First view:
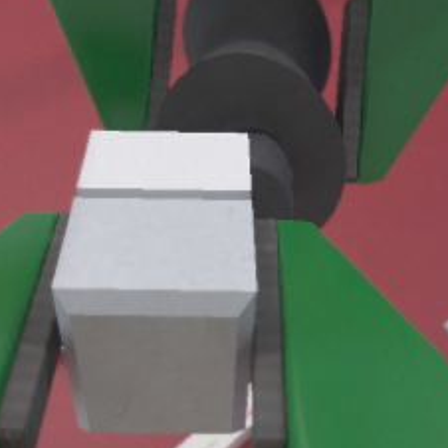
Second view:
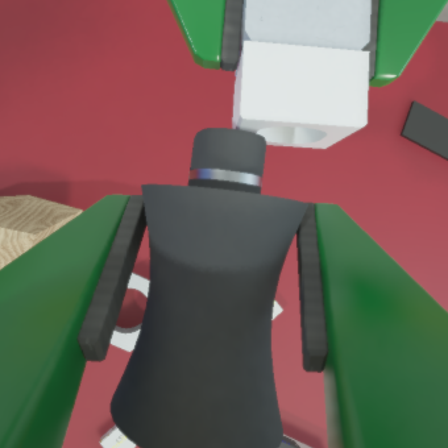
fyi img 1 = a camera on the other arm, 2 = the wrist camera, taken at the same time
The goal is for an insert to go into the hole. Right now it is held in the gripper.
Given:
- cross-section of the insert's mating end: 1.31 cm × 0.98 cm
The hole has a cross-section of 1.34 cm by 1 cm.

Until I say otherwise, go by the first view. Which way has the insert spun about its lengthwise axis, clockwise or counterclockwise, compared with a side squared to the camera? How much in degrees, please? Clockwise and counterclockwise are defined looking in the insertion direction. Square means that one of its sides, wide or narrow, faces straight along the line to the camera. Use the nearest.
Clockwise, 15°

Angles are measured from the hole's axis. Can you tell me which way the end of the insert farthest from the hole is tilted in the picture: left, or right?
Right

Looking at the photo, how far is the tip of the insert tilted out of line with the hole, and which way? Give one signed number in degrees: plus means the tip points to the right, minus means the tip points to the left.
-4°

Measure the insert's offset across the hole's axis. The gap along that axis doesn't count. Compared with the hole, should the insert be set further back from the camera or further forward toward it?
Further forward

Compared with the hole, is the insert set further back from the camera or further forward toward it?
Further back

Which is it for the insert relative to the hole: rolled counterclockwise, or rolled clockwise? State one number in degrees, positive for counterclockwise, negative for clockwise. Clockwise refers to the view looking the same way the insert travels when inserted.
-15

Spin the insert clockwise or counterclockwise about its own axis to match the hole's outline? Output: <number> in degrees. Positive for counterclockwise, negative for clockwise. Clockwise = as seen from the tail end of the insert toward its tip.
15

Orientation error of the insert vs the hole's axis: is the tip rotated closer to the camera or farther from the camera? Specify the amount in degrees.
0°

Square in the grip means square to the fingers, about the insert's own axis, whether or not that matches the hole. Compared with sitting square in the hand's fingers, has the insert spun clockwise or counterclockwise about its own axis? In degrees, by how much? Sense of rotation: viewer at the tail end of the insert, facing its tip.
Clockwise, 22°

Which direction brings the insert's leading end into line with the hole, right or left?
Left
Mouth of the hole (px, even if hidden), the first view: (172, 202)
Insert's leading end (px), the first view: (248, 209)
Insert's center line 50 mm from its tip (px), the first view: (258, 20)
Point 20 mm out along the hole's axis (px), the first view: (180, 107)
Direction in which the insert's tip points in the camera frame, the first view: [-0.07, 0.64, -0.77]
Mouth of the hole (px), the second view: (290, 135)
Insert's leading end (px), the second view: (230, 136)
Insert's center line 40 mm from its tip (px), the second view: (195, 414)
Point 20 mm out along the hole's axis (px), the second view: (283, 273)
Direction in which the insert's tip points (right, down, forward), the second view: [0.12, -0.99, 0.08]
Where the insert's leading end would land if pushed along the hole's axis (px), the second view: (230, 133)
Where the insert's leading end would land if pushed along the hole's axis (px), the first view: (248, 211)
